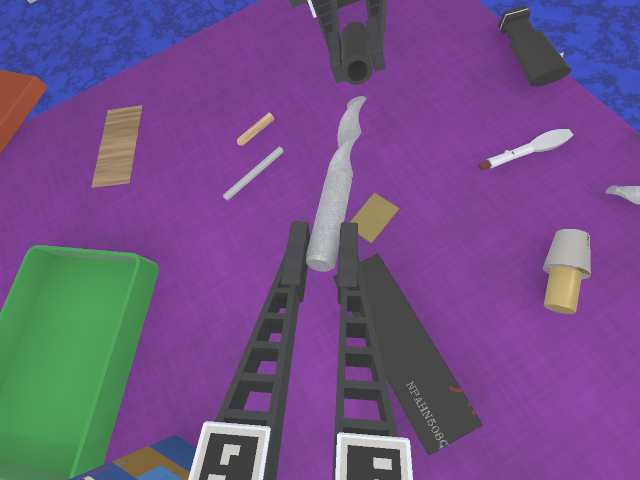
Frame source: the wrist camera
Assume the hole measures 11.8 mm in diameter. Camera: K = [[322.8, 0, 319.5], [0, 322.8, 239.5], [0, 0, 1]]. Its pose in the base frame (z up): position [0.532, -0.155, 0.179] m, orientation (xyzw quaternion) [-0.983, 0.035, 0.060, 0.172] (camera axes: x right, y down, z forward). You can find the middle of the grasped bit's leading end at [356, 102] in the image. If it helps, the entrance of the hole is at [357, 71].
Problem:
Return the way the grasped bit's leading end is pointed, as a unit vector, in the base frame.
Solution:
[0.22, 0.95, -0.22]
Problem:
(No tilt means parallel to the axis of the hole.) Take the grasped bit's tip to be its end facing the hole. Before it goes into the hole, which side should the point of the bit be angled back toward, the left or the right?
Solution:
It should be angled back toward the left.
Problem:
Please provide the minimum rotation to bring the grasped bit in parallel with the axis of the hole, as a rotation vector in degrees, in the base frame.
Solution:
[1, 2, 10]
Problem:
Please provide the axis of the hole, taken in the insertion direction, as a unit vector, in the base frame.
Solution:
[0.04, 0.98, -0.21]
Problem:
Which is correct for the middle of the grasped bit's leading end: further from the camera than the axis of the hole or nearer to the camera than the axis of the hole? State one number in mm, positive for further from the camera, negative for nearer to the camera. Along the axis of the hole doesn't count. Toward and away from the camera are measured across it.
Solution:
0.6
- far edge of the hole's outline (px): [358, 80]
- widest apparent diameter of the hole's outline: 22 px
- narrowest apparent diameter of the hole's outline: 20 px
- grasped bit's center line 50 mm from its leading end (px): [340, 172]
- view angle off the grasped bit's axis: 35°
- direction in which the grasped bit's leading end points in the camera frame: [0.20, -0.84, 0.51]
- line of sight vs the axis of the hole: 31°
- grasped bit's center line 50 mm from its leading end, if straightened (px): [361, 173]
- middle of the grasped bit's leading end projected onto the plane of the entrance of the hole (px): [354, 72]
